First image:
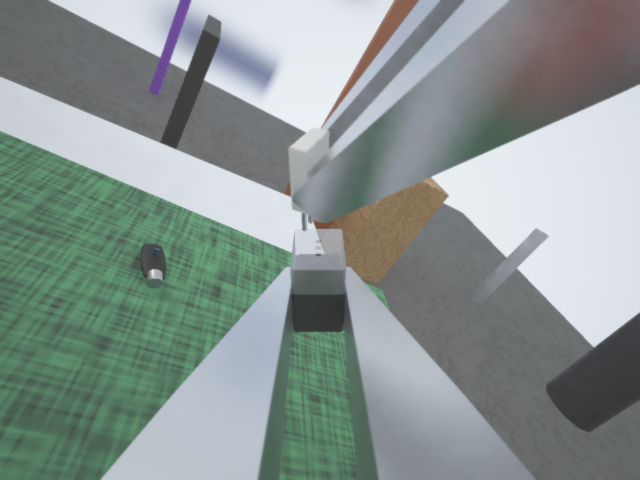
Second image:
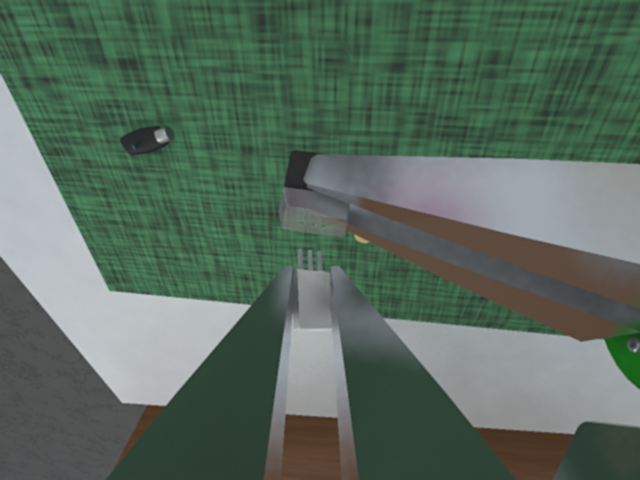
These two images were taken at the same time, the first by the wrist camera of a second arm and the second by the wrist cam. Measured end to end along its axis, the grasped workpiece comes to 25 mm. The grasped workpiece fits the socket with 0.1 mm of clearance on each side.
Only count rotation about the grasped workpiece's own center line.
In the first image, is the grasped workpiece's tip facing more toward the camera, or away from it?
Away
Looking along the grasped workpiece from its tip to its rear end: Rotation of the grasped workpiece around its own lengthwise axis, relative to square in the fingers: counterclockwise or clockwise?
Counterclockwise
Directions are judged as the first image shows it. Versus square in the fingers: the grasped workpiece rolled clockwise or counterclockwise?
Clockwise
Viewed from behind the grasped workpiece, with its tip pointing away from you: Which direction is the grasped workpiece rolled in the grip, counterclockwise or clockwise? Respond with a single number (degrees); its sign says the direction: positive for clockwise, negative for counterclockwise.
27
